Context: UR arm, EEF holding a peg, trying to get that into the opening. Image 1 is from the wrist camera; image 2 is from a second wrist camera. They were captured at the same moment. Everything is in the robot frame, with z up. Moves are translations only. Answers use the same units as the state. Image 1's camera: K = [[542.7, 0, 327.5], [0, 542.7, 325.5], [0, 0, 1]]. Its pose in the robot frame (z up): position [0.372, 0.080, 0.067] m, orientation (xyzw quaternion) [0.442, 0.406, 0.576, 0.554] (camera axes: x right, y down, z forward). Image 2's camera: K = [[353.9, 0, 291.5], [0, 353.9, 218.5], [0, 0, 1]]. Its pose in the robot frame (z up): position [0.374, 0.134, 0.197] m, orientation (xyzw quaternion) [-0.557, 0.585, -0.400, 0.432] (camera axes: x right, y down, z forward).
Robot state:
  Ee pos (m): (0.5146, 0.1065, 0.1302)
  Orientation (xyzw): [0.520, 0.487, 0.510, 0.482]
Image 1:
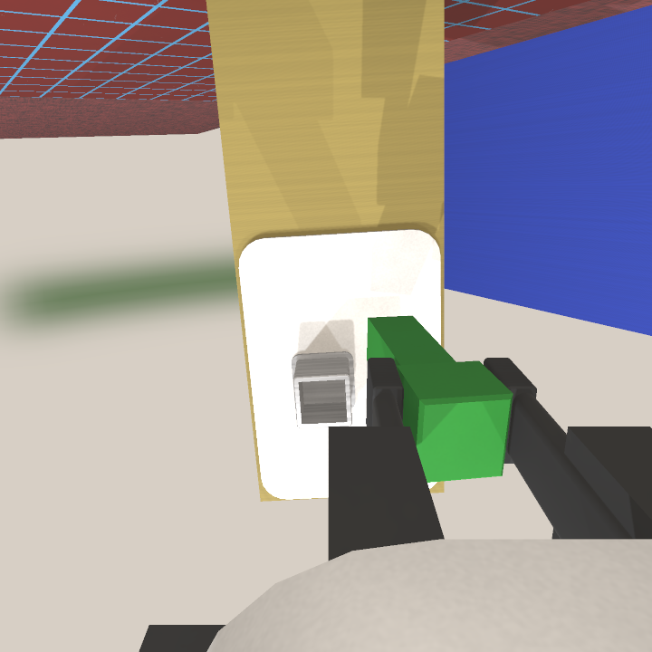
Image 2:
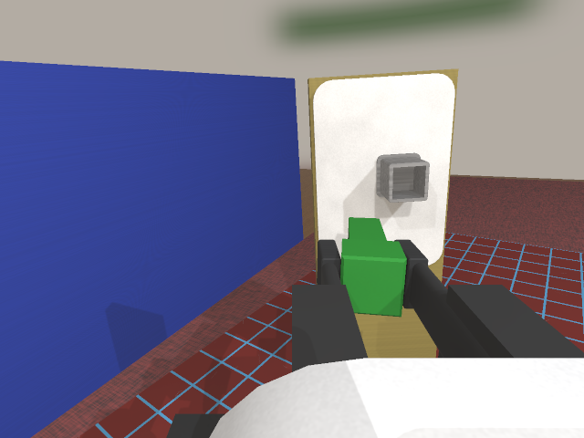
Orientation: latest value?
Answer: [0.520, 0.487, 0.510, 0.482]
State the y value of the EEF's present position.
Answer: 0.1065
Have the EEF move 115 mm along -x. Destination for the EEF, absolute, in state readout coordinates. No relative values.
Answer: (0.3996, 0.1065, 0.1302)
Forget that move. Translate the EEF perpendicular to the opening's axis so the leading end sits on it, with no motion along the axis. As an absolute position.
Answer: (0.5146, 0.0809, 0.1557)
